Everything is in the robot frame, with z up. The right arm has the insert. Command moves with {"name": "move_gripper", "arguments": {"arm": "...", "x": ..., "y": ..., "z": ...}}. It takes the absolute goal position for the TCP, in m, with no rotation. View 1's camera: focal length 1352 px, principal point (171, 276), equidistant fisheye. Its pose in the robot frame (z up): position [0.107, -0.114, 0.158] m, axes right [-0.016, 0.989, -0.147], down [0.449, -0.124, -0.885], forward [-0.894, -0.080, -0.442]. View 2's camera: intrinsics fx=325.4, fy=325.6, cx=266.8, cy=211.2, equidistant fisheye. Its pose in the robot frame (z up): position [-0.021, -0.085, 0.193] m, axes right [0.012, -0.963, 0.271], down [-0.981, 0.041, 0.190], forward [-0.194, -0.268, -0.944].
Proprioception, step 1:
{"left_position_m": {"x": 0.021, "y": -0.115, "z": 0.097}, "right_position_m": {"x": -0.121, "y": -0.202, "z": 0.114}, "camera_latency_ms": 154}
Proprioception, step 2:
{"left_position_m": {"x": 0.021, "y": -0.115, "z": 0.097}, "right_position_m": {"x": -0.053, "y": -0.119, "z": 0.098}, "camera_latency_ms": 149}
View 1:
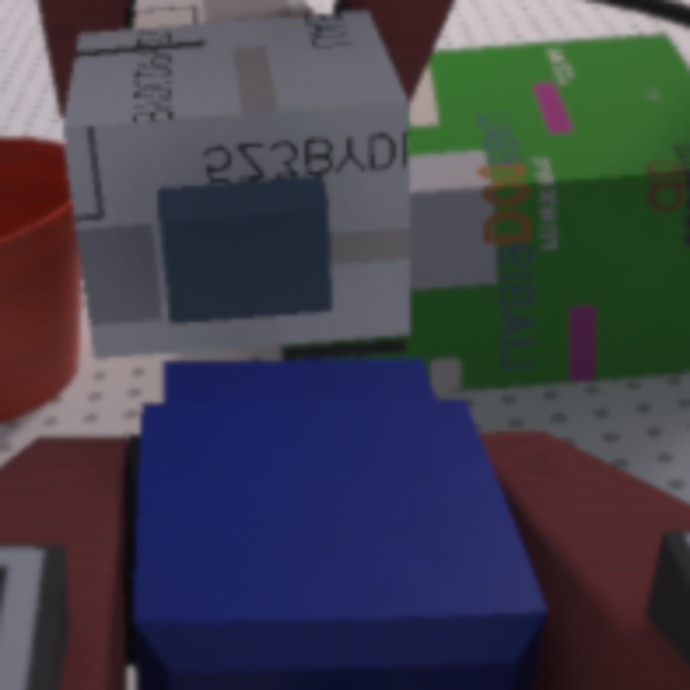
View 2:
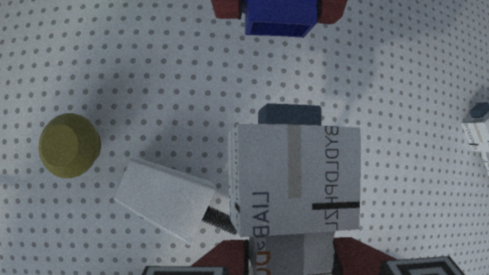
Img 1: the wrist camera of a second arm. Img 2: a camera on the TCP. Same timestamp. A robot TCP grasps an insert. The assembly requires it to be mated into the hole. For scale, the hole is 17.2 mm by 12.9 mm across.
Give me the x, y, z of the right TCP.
{"x": -0.053, "y": -0.119, "z": 0.098}

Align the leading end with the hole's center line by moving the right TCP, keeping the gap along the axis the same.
{"name": "move_gripper", "arguments": {"arm": "right", "x": -0.053, "y": -0.118, "z": 0.093}}

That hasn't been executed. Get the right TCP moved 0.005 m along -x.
{"name": "move_gripper", "arguments": {"arm": "right", "x": -0.058, "y": -0.119, "z": 0.098}}

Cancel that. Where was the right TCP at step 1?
{"x": -0.121, "y": -0.202, "z": 0.114}
